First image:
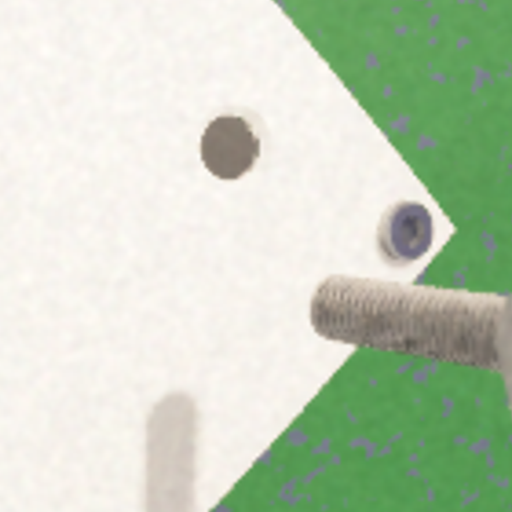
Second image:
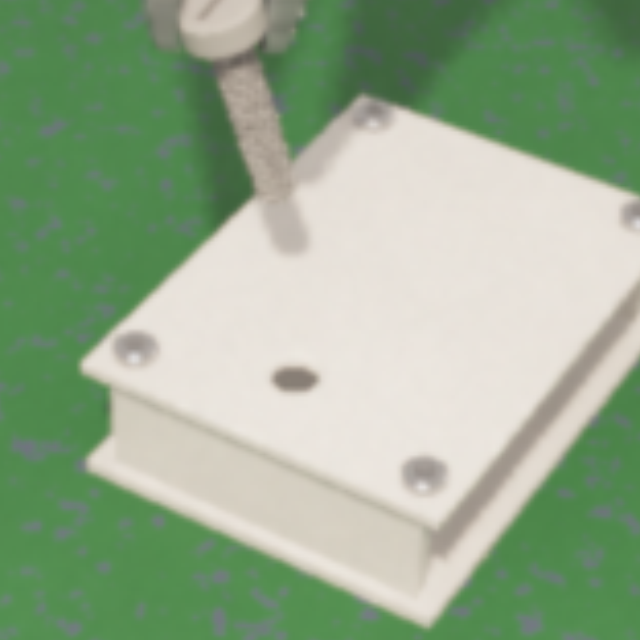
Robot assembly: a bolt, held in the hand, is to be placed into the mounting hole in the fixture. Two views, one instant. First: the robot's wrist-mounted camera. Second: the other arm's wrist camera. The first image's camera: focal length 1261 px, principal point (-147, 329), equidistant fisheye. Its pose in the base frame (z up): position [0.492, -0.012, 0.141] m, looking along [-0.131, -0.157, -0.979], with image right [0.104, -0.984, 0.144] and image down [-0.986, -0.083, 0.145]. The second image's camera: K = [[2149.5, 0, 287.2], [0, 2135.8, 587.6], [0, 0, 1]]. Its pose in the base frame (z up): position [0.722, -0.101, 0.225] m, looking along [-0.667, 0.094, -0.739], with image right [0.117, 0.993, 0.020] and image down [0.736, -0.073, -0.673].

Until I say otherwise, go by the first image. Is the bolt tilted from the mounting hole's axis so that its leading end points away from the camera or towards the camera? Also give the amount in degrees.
Towards, 15°
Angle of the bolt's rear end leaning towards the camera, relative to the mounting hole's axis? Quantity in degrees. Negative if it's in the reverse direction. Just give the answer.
-15
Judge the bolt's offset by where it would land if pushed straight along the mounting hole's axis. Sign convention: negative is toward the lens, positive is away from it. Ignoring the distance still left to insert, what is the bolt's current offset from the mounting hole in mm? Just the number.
1
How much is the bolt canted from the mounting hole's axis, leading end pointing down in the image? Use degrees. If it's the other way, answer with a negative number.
3
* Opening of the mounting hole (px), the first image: (234, 148)
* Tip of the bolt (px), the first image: (330, 306)
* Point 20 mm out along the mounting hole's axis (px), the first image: (328, 151)
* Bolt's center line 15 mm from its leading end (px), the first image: (459, 327)
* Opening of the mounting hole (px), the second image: (295, 372)
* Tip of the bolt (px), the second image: (278, 190)
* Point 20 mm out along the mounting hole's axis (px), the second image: (298, 261)
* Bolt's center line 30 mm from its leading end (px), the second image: (220, 16)
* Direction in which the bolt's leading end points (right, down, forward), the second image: [0.24, 0.60, 0.76]
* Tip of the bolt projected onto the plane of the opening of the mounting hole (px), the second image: (275, 310)
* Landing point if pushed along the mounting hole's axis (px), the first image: (228, 280)
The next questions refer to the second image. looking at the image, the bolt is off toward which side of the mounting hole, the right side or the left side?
the left side
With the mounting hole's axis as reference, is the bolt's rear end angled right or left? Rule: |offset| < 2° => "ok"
Left
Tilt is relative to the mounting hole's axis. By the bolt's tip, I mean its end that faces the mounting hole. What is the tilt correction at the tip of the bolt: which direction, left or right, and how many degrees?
Left, 15°
